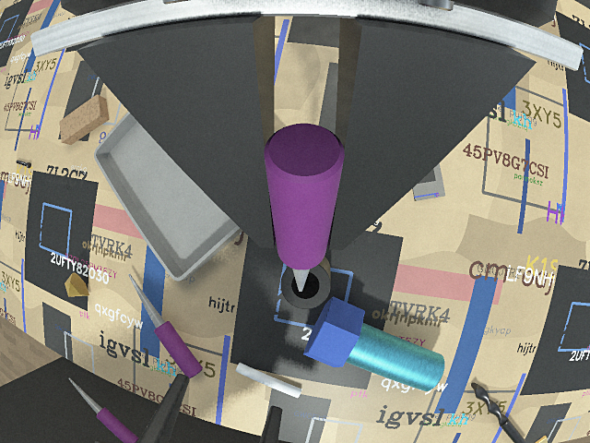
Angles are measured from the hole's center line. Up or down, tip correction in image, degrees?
Up 29°
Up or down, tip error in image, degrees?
Down 29°
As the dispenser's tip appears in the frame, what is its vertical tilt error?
Tip tilted down
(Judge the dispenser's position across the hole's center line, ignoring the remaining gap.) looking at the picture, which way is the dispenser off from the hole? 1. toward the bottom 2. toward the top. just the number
2
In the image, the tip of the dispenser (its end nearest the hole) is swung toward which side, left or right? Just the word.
left
